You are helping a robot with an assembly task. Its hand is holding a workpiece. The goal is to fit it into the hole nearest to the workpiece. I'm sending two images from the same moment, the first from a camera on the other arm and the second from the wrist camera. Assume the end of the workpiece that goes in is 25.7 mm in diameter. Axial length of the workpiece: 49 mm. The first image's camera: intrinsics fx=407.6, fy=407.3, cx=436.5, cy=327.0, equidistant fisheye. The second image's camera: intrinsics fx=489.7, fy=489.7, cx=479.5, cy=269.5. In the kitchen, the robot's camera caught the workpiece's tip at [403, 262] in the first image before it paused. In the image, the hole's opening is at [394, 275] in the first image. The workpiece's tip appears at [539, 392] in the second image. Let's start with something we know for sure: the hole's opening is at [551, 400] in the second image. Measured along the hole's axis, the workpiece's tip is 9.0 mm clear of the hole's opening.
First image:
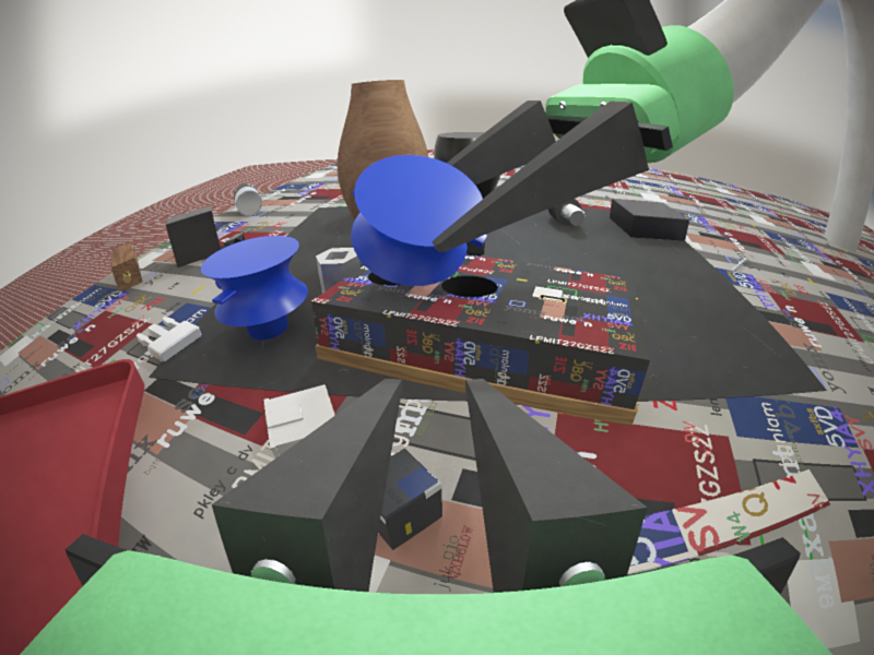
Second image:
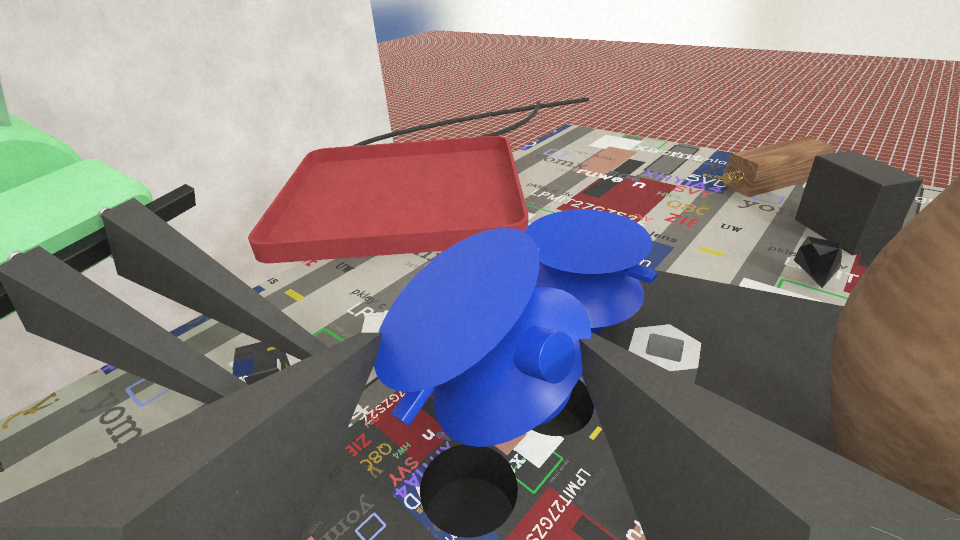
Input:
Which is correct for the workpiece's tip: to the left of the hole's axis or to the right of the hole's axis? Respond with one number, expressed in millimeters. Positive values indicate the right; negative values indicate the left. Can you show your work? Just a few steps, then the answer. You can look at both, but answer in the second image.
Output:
Tip at [539, 392], hole at [551, 400]
Gap along the axis ≈ 9.0 mm
Pushed straight in, it lands at [537, 409]
Its miss has a component of 12.8 px to the left
Scale that way ≈ 2.91 px/mm
Offset = 12.8 / 2.91 = 4.4 mm
Answer: -4.4
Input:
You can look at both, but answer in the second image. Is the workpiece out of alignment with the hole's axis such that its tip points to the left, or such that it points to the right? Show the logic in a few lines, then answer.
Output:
Tip at [539, 392]
30 mm back along its center line: [488, 340]
If it were straight, that would be at [546, 327]
The difference has a component of 55.8 px to the left
At about 3.34 px/mm, that's 55.8 / 3.34 = 16.7 mm
Its rear end leans asin(16.7 / 30) = 34° that way, so its tip points to the right
Answer: right
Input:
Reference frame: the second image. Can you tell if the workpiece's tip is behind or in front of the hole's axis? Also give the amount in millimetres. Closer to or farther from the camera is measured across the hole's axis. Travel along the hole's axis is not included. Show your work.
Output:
The second image: tip at [539, 392], hole at [551, 400]
The first image: tip at [403, 262], hole at [394, 275]
Let g be the gap along the axis, d the offset away from the second image's camera, and s the offset to the right in the second image
s ≈ -4.4 mm
In the second image it looks 1.6 mm out along the axis: 0.63 g + 0.78 d + 0.02 s = 1.6
In the first image it looks 6.9 mm out along the axis: 0.93 g - 0.02 d + 0.36 s = 6.9
Solving: g = 9.0 mm, d = -5.1 mm
Answer: in front, 5.1 mm
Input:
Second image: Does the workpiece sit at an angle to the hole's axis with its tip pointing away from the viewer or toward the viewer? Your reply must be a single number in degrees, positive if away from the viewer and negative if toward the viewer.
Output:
9
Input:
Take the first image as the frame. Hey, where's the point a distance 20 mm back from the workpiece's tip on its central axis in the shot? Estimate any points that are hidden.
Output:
[409, 237]
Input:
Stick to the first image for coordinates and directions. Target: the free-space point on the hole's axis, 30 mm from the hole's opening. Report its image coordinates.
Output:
[392, 222]
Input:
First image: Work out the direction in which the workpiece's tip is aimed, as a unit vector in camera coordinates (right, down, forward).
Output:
[-0.21, 0.47, 0.86]
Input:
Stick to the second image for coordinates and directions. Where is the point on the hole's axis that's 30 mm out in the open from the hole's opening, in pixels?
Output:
[560, 338]
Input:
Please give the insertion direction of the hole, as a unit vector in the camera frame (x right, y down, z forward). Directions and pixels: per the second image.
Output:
[0.00, 0.80, 0.60]
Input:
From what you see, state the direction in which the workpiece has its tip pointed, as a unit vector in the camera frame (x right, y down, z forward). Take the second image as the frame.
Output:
[0.57, 0.65, 0.50]
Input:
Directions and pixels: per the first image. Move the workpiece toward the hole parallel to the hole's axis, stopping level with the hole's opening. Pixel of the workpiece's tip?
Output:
[404, 277]
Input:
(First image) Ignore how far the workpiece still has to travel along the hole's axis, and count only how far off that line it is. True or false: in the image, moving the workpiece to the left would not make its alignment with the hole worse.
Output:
True
